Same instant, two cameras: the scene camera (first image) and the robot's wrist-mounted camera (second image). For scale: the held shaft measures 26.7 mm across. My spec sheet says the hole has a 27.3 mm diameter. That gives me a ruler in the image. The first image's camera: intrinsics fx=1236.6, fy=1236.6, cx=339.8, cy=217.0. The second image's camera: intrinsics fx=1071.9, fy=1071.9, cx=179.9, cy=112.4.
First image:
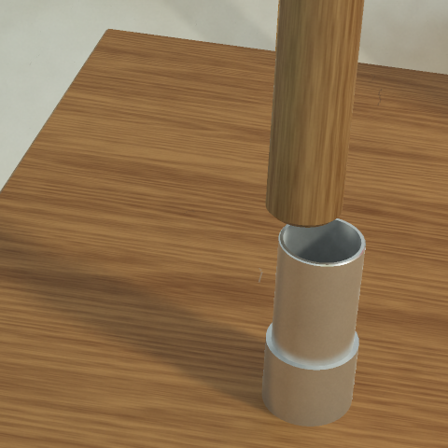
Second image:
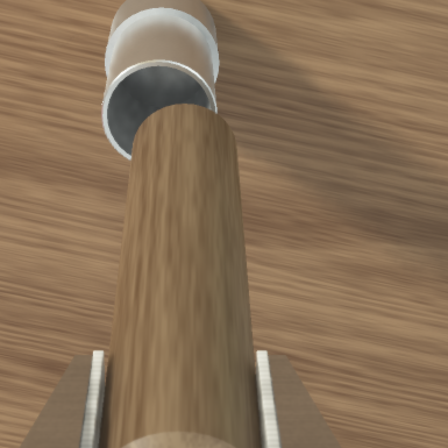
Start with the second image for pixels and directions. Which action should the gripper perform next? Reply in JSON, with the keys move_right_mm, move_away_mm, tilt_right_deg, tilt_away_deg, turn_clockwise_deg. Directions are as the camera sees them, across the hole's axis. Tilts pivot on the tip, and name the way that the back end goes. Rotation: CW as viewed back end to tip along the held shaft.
{"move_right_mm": -6.8, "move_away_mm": -5.7, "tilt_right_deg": 1, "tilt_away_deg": -4, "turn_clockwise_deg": 0}
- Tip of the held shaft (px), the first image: (303, 211)
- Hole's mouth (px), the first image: (322, 239)
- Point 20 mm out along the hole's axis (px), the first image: (327, 191)
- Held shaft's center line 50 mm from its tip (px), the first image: (315, 77)
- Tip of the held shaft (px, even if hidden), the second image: (184, 147)
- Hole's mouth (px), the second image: (159, 115)
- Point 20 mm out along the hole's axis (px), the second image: (157, 144)
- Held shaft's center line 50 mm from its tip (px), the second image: (183, 253)
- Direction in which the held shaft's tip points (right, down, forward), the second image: [0.01, -0.42, 0.91]
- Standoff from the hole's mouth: 7.9 mm
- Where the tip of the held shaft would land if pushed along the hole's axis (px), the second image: (184, 136)
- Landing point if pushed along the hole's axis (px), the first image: (301, 229)
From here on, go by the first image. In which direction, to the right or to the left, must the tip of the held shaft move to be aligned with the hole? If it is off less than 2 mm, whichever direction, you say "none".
Right
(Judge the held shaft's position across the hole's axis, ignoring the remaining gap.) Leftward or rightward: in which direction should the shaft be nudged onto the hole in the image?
Rightward
